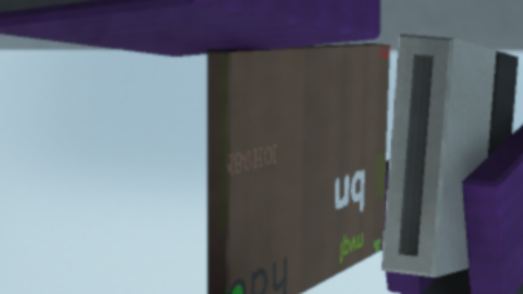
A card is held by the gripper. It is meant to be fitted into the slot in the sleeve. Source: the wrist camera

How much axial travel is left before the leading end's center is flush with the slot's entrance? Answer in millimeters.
5.6 mm
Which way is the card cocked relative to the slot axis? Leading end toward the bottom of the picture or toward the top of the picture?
Up
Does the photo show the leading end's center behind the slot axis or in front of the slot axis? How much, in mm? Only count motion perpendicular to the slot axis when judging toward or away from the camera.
Behind, 1.9 mm
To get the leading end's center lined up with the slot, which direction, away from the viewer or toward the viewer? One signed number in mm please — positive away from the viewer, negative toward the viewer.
-1.9
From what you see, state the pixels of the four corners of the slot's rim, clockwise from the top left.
(413, 53), (433, 55), (417, 256), (398, 254)
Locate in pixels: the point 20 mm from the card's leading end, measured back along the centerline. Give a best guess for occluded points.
(290, 174)
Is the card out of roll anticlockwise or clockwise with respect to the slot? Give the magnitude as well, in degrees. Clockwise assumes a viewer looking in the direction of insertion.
Clockwise, 1 deg
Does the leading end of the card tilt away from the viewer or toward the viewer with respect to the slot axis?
Away
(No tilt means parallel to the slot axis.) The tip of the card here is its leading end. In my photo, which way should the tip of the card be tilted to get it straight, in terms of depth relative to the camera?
Toward the camera
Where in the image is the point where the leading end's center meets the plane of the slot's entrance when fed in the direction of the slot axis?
(401, 148)
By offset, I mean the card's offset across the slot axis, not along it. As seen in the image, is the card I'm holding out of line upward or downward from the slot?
upward
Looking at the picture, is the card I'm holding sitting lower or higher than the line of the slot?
higher
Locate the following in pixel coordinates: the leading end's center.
(378, 148)
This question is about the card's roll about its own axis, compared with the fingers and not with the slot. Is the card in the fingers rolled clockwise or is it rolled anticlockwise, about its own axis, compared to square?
Clockwise
